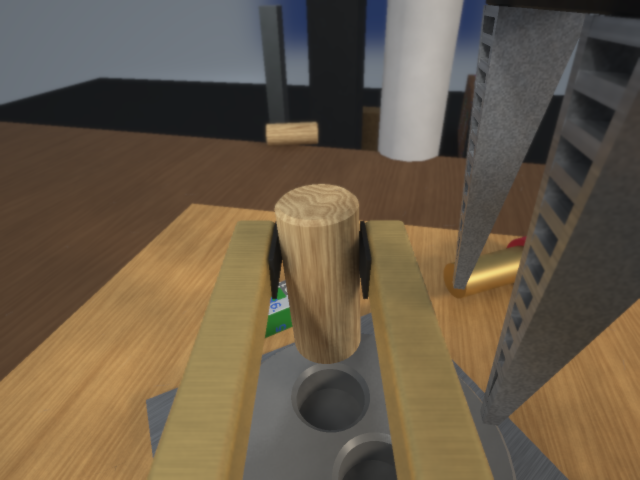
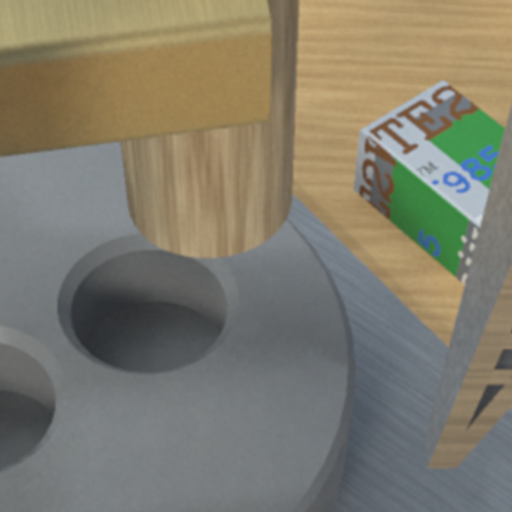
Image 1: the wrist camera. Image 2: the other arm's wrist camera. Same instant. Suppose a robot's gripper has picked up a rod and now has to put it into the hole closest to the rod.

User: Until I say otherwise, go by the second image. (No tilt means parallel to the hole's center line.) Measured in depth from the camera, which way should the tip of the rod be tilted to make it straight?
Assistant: Away from the camera
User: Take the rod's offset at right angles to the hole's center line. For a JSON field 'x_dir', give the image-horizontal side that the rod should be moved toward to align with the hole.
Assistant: left
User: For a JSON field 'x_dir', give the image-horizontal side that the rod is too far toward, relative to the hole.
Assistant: right
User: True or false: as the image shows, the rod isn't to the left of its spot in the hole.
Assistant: True
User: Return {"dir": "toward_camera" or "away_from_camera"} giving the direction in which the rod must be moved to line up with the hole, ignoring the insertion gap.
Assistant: {"dir": "toward_camera"}
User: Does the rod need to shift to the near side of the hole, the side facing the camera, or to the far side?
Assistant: near
